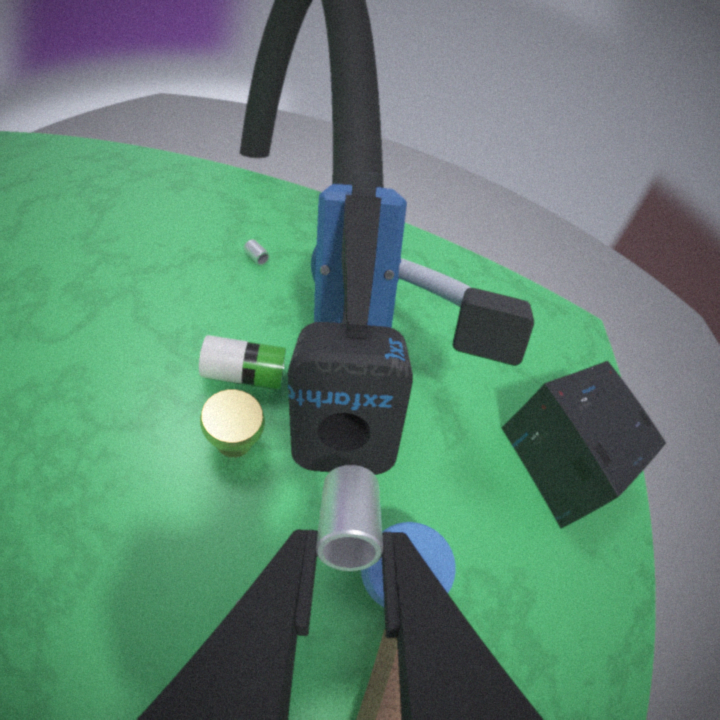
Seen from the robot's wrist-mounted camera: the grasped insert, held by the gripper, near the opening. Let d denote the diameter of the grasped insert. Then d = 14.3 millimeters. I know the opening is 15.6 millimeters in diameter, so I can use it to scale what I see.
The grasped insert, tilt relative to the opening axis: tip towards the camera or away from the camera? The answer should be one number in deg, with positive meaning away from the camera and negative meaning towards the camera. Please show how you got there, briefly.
Tip at (351, 486)
20 mm back along its center line: (349, 545)
If it were straight, that would be at (349, 553)
The difference has a component of 7.3 px towards the camera
At about 2.09 px/mm, that's 7.3 / 2.09 = 3.5 mm
Its tail end leans asin(3.5 / 20) = 10° that way, so its tip points away from the camera
=> +10

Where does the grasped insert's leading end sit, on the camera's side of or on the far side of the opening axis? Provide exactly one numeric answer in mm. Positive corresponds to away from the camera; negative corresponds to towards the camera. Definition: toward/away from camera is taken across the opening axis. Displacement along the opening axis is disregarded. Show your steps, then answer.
Tip at (351, 486), opening at (344, 433)
Gap along the axis ≈ 18.4 mm
Pushed straight in, it lands at (352, 438)
Its miss has a component of 4.9 px away from the camera
Scale that way ≈ 2.46 px/mm
Offset = 4.9 / 2.46 = 2.0 mm
=> +2.0

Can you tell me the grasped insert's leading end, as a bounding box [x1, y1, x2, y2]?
[323, 465, 378, 505]

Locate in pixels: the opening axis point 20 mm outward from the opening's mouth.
(340, 486)

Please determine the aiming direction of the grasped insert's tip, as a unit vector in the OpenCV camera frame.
[0.01, -0.35, 0.94]

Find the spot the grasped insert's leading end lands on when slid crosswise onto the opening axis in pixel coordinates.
(341, 481)
